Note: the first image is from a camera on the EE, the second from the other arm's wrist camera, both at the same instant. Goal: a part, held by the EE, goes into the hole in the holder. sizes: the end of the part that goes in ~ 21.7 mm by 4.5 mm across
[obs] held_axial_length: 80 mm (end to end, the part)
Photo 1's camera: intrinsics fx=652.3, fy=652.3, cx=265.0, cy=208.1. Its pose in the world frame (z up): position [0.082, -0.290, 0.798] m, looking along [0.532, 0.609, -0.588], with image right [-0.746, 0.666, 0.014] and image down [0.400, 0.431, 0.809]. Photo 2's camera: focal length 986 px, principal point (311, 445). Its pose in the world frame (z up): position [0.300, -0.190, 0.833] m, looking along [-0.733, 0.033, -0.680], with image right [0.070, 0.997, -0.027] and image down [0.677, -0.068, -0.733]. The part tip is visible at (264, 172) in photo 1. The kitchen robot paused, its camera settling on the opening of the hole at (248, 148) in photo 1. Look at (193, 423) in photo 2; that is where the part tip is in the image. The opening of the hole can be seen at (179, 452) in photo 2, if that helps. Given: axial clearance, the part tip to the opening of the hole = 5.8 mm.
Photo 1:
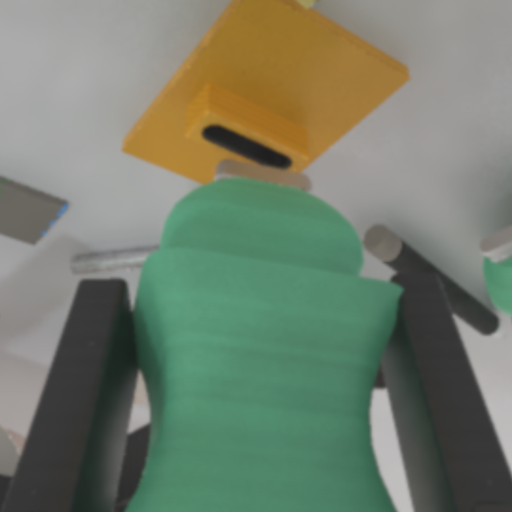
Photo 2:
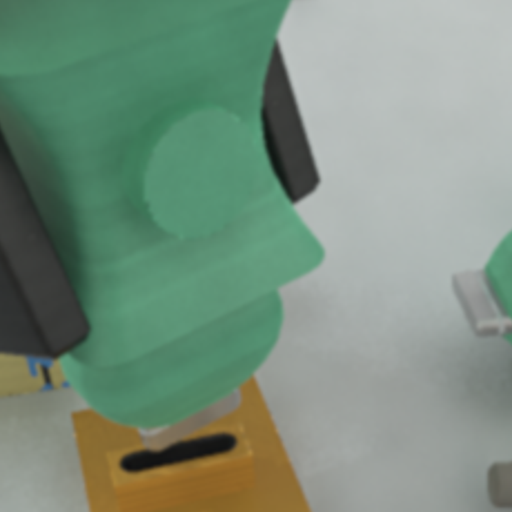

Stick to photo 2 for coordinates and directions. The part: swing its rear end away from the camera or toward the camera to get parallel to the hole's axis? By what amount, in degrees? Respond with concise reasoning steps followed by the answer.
Tip at (193, 423)
50 mm back along its center line: (143, 189)
If it were straight, that would be at (159, 187)
The difference has a component of 0.4 px toward the camera
At about 3.04 px/mm, that's 0.4 / 3.04 = 0.1 mm
Its rear end leans asin(0.1 / 50) = 0° that way
=> 0°
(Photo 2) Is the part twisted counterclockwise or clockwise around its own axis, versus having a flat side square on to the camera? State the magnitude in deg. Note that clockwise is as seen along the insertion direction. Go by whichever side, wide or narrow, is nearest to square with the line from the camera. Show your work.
Across its tip, its midline runs from (148, 447) to (236, 400)
Square to the camera, that would run from (141, 434) to (244, 412)
So it's rolled about 24° counterclockwise
=> counterclockwise, 24°
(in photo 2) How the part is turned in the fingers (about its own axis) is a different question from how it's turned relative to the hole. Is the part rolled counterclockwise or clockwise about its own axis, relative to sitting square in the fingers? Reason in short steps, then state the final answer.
Across its tip, its midline runs from (148, 447) to (236, 400)
Square in the fingers, that would run from (157, 454) to (227, 394)
So it's rolled about 15° clockwise
=> clockwise
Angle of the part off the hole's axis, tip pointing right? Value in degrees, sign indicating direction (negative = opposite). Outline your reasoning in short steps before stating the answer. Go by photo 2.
Tip at (193, 423)
50 mm back along its center line: (143, 189)
If it were straight, that would be at (159, 187)
The difference has a component of 16.1 px left
At about 6.38 px/mm, that's 16.1 / 6.38 = 2.5 mm
Its rear end leans asin(2.5 / 50) = 3° that way, so its tip points right
=> +3
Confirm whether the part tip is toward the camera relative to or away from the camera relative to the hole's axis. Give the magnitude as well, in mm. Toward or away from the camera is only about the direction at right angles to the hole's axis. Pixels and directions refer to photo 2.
away, 1.2 mm
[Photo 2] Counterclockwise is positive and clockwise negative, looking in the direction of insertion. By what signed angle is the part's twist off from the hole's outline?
+20°
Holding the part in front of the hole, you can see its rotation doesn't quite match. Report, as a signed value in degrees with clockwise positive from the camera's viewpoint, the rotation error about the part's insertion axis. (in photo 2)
-20 degrees
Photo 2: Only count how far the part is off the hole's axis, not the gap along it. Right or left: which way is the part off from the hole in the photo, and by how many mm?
Right, 3.6 mm
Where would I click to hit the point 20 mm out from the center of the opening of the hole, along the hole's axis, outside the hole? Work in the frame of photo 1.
(248, 221)
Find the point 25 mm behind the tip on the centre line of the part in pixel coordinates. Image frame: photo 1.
(260, 268)
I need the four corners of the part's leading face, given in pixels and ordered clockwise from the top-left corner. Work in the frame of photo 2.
(142, 442), (230, 395), (242, 405), (154, 453)
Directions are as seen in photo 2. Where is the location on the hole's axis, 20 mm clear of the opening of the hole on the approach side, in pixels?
(166, 372)
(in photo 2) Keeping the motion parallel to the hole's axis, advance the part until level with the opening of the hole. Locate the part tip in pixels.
(196, 445)
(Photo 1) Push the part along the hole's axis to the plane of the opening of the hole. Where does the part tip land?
(263, 152)
